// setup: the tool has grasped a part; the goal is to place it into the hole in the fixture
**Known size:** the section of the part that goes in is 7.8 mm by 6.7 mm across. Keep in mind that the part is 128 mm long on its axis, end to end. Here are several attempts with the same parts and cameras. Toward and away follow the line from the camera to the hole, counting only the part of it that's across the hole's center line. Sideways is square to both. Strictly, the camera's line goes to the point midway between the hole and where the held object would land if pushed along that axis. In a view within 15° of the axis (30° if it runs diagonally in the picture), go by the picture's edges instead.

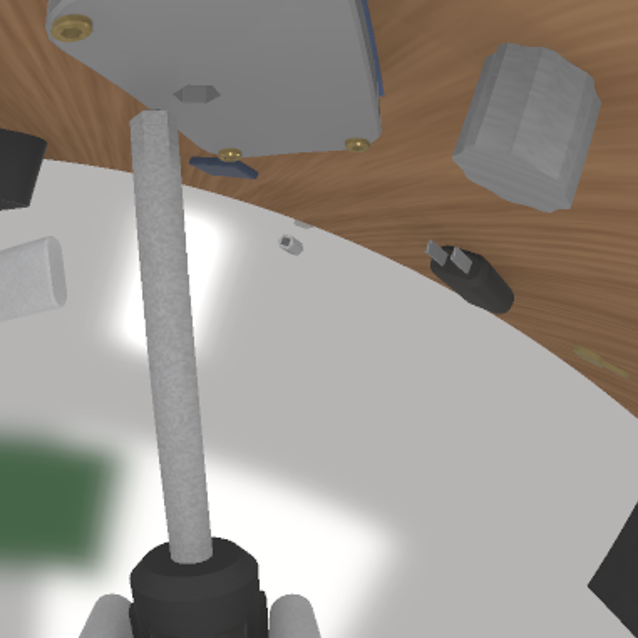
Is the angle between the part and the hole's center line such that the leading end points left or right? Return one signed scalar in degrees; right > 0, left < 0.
-2.5

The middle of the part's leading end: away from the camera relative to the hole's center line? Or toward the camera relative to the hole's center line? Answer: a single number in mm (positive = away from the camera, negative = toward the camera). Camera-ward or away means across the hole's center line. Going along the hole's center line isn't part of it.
-0.6

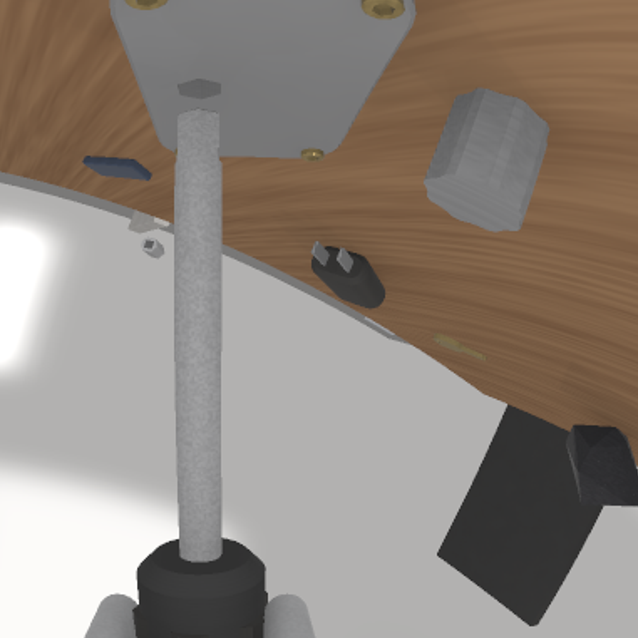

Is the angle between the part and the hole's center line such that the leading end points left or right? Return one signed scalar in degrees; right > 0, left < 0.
+0.3

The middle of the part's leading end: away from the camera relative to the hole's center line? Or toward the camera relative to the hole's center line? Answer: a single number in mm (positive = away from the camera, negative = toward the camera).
+0.2

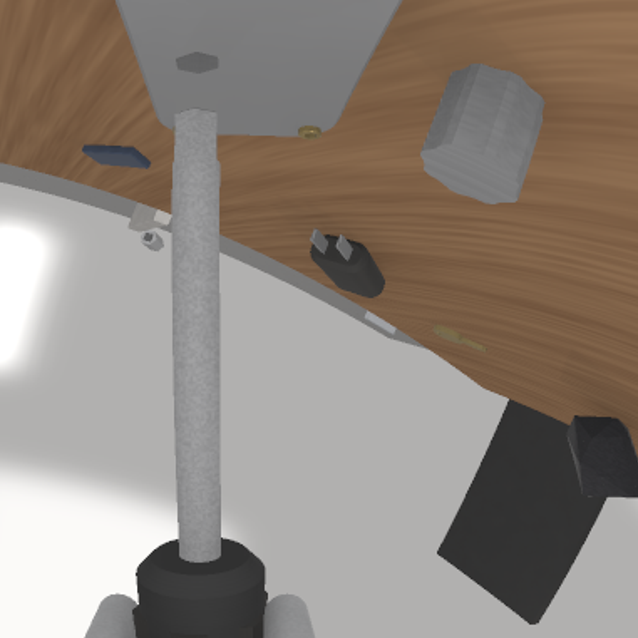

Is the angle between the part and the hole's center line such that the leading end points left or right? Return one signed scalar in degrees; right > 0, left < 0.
0.0

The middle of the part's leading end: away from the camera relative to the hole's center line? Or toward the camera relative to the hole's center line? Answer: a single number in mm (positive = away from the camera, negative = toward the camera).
0.0

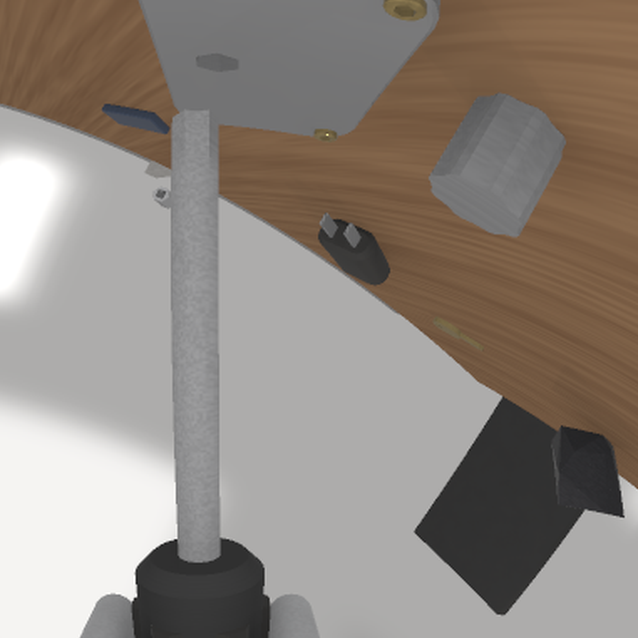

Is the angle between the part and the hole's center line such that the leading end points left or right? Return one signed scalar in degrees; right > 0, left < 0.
-6.2

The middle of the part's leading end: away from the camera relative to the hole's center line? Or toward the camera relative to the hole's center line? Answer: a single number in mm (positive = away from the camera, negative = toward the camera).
+0.3

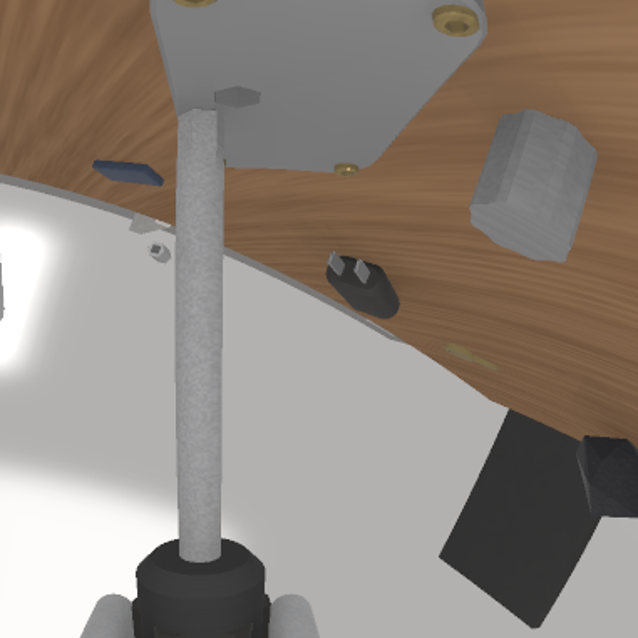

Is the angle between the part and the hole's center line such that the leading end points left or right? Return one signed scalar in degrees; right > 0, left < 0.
+0.6

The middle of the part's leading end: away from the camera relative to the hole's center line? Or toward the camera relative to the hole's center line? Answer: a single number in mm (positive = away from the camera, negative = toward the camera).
+6.7

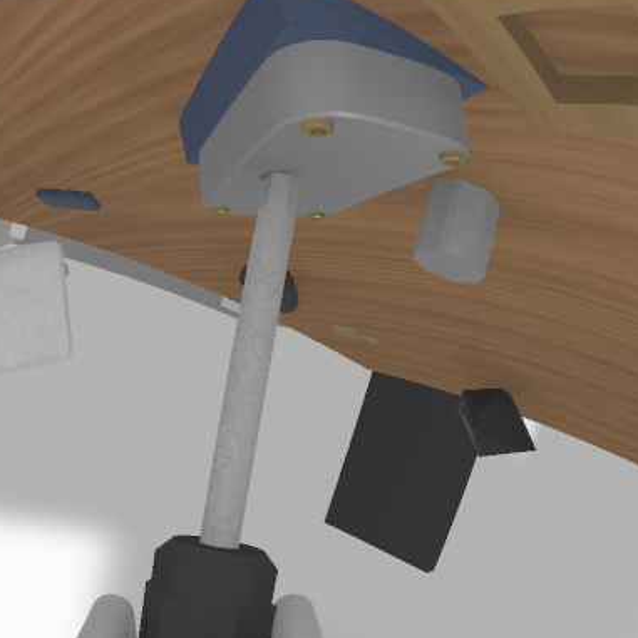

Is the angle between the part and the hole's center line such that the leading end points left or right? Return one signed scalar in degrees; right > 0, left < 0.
+11.0

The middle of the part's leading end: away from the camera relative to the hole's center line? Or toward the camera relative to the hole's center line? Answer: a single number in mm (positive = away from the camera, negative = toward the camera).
-0.8

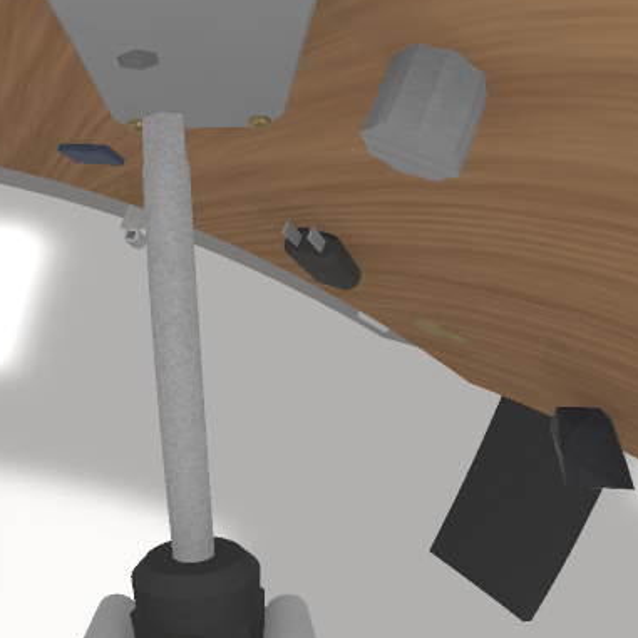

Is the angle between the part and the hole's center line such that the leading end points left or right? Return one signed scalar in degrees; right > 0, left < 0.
-3.0

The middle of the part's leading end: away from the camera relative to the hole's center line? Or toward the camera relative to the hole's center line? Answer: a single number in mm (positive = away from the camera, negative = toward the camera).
-3.6

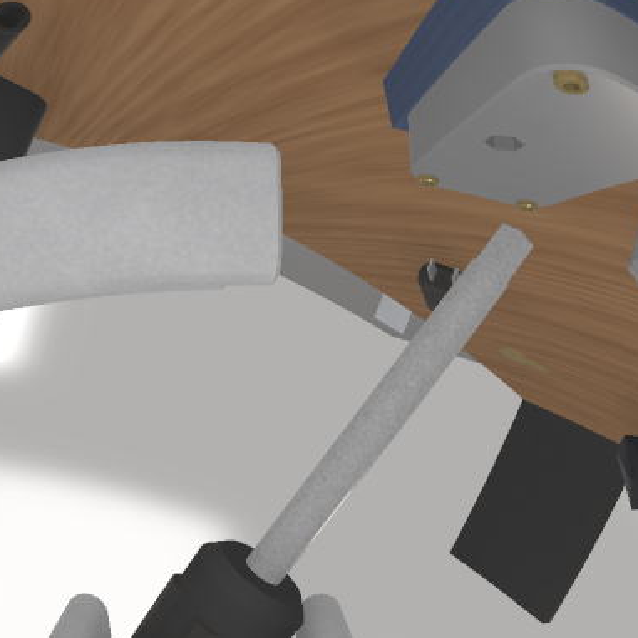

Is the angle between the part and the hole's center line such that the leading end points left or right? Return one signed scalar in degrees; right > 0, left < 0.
+28.9

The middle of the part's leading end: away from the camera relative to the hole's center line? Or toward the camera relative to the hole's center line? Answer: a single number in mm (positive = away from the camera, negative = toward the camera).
-3.0
